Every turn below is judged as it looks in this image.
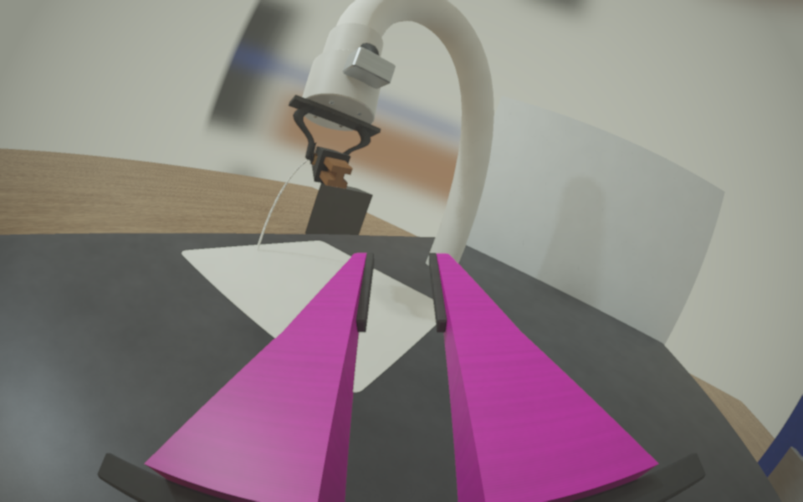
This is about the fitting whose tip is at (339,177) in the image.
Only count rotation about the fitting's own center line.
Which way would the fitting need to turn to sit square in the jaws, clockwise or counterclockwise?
Clockwise

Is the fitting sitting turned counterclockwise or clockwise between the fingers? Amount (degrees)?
Counterclockwise, 5.8°
